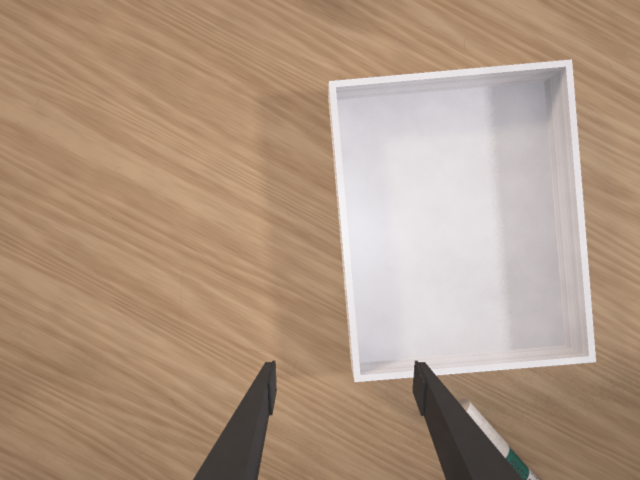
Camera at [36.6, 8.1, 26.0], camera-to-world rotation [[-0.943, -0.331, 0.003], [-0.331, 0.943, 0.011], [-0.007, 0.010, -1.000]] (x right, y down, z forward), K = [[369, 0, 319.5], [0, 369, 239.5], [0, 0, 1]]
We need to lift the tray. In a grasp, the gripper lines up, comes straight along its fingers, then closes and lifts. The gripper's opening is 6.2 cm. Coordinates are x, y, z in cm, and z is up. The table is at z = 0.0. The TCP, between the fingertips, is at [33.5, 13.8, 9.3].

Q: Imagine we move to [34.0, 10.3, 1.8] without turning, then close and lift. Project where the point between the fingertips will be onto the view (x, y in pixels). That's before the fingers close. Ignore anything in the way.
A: [348, 280]

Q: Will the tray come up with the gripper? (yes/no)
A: yes

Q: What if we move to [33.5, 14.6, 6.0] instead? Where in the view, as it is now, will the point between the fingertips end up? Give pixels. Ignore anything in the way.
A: [335, 367]

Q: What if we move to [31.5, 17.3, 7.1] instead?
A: [357, 437]
